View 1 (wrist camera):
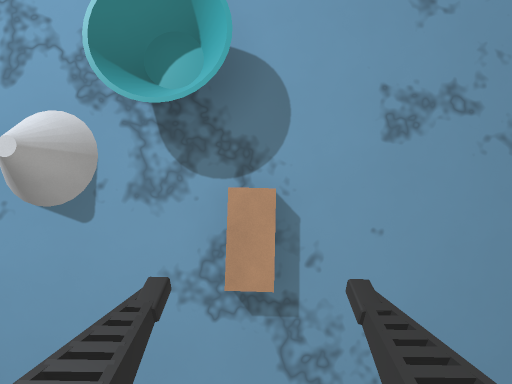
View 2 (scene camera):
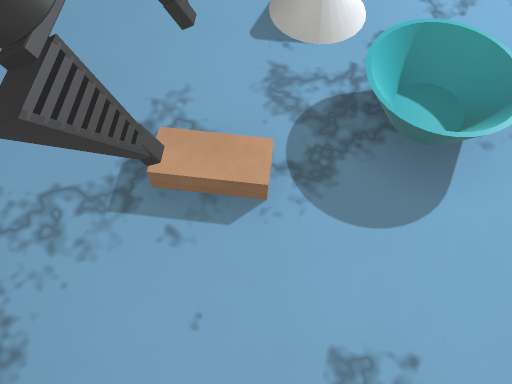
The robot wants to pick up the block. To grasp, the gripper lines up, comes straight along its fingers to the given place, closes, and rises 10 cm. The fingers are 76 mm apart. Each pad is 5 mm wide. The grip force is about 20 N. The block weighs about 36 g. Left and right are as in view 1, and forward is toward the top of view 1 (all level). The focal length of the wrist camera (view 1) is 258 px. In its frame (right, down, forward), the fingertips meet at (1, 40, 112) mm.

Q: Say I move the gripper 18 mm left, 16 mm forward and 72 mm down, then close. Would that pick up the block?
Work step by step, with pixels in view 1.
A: Open fingertips: (180, 233) and (285, 234)
Their height above the table: 9 mm
Way in: clear.
The fingers overlap it by 11 mm from their tips.
Width at the pads: 32 mm
Once gripped, the pads press on it head-on.
Weight: about 36 g
Center of mass: (251, 237)
The pads can hold that.
Answer: Yes.

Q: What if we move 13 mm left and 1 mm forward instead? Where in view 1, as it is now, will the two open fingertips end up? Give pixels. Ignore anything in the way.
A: (140, 281) and (314, 283)

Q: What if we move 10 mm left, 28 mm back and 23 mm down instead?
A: (164, 327) and (312, 329)

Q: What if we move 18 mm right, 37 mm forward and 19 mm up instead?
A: (203, 196) and (407, 197)

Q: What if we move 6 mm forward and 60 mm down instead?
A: (201, 249) and (315, 251)
